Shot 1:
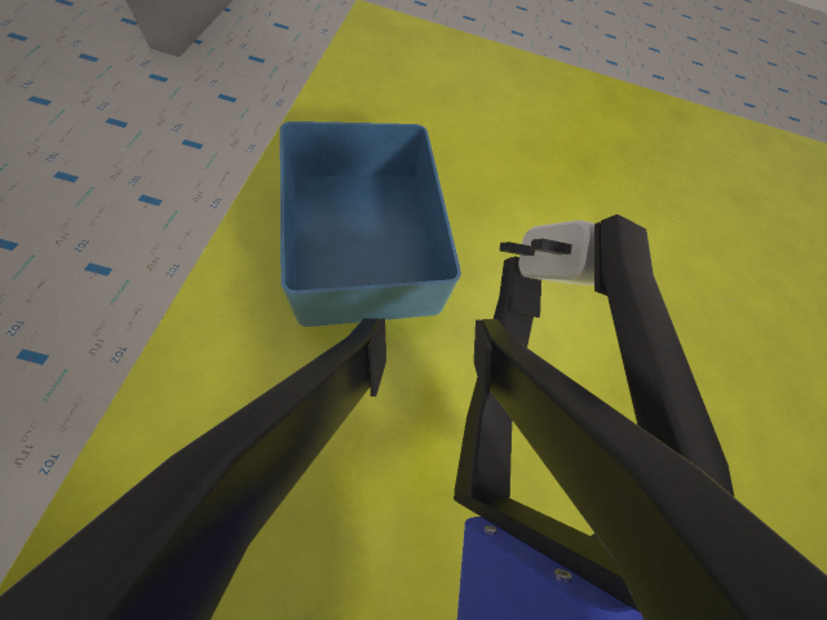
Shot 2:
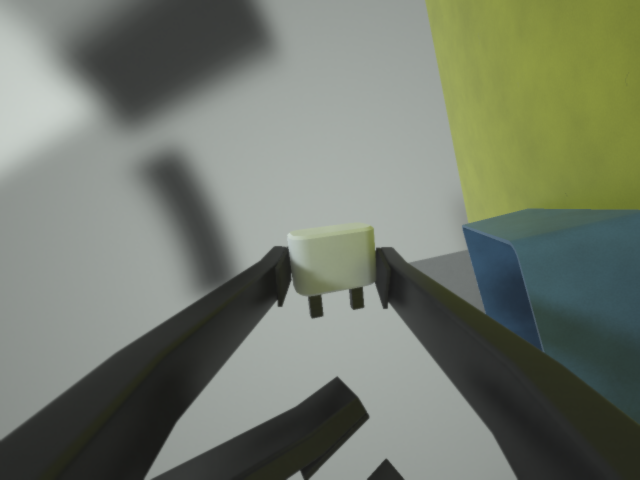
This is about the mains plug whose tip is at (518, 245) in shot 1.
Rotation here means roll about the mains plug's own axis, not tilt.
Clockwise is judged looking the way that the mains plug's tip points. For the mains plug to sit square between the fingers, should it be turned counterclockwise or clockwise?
clockwise
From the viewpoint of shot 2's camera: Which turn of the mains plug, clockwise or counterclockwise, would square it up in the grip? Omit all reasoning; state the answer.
clockwise
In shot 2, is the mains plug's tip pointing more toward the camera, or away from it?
away
